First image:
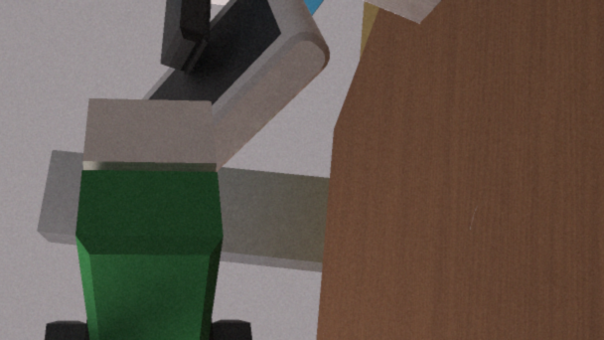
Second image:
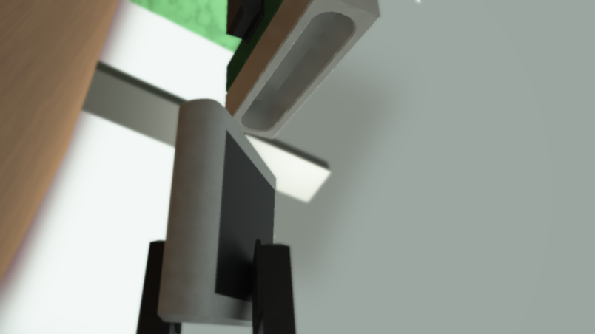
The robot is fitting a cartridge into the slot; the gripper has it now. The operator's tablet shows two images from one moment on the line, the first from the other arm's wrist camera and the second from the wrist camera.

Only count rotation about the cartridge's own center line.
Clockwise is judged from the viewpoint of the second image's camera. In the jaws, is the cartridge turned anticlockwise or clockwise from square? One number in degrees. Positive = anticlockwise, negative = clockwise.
20
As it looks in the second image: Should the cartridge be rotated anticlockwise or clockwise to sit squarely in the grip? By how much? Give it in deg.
20° clockwise
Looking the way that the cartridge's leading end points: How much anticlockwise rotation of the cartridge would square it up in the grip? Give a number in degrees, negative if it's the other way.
-20
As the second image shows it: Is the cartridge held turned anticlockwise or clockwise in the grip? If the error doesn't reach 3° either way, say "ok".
Anticlockwise
